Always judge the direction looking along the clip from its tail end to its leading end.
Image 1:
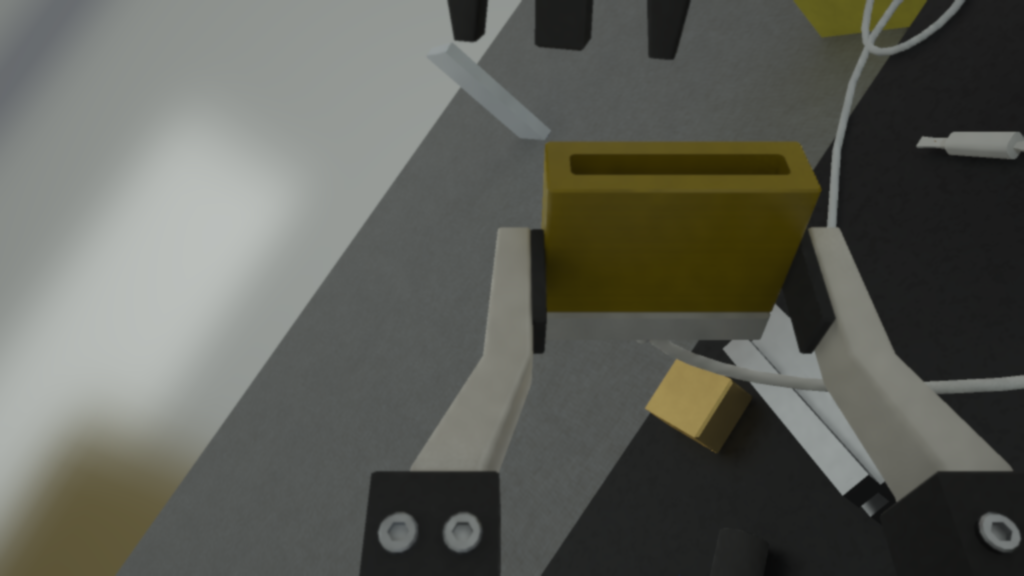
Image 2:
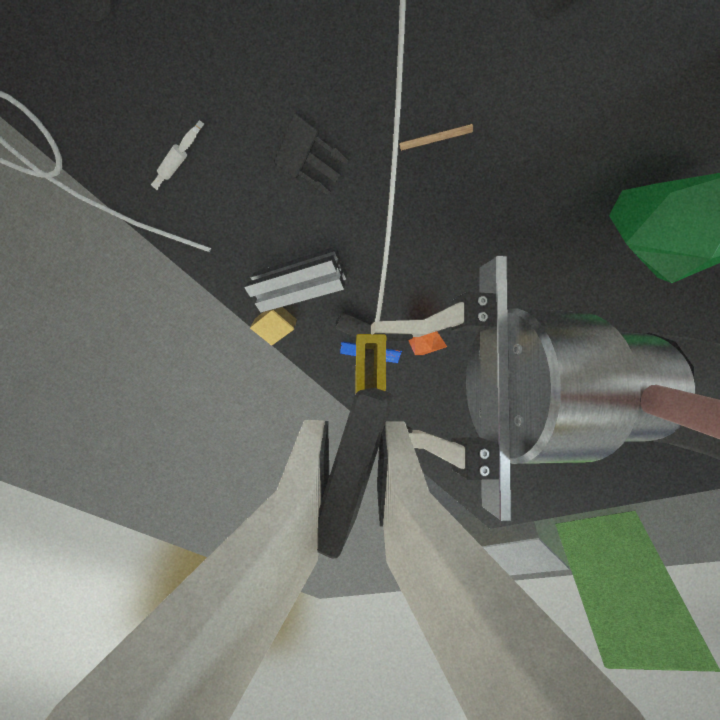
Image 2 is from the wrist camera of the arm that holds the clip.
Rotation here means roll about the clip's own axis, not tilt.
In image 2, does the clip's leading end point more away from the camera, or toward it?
Away

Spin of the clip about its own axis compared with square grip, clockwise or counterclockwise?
Clockwise
